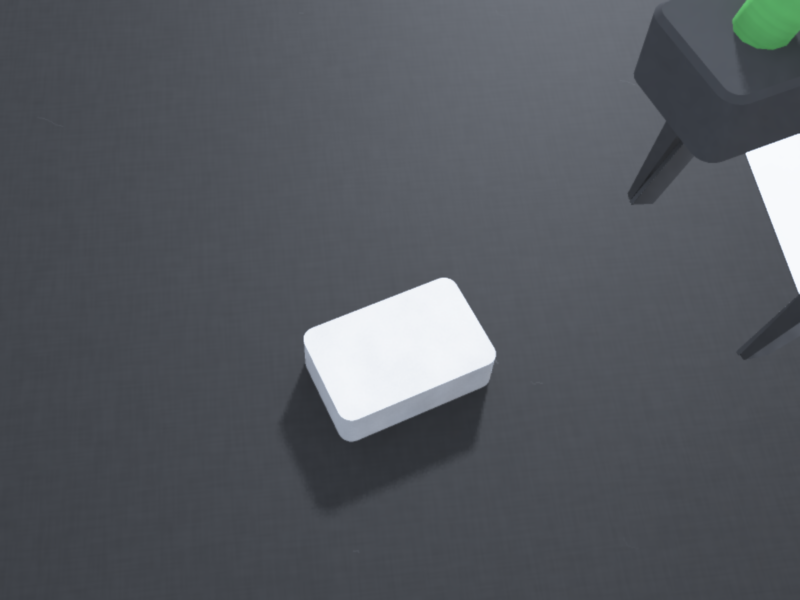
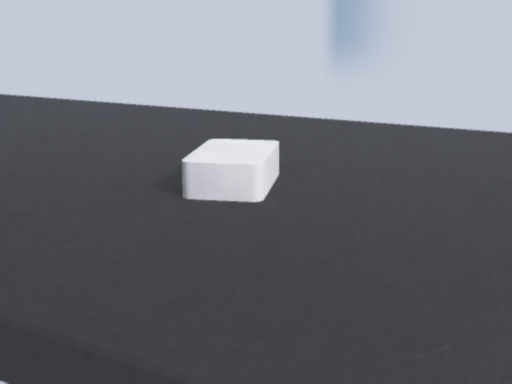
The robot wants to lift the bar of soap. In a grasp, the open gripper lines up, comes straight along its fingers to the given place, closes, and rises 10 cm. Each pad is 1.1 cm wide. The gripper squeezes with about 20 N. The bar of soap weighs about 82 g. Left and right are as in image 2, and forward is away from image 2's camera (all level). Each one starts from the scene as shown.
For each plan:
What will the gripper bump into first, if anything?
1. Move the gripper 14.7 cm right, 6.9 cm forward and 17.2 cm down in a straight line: The bar of soap
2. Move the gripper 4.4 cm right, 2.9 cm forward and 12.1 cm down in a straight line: Nothing
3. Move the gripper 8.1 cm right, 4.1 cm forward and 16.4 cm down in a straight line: The bar of soap
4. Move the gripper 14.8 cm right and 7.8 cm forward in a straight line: Nothing
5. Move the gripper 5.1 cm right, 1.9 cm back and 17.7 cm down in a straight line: The table
